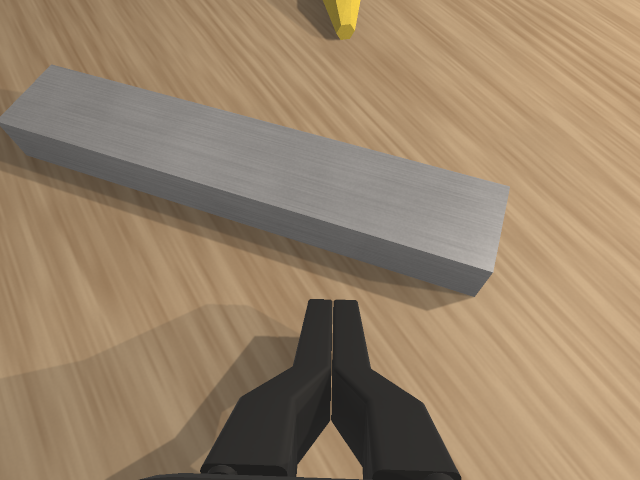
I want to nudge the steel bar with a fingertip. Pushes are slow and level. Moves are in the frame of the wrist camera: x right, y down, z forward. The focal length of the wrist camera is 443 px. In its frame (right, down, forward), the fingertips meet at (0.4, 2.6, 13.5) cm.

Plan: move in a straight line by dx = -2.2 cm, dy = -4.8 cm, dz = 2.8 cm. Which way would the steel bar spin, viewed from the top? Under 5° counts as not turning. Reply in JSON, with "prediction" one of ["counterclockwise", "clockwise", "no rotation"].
{"prediction": "counterclockwise"}

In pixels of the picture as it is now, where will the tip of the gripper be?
(270, 179)
